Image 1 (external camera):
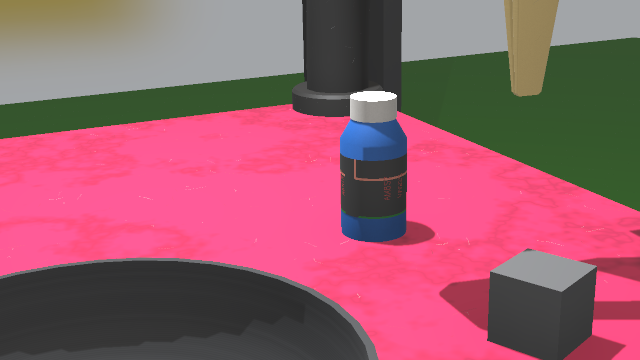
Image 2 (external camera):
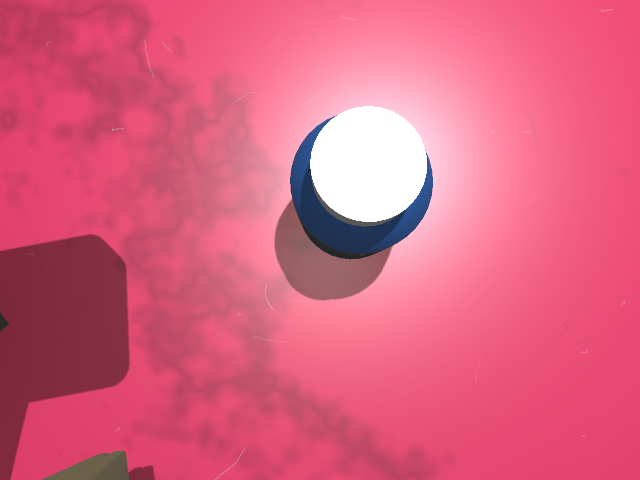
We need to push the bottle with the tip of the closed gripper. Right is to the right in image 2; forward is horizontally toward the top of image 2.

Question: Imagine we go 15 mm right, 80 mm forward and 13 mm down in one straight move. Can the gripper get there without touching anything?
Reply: Yes.
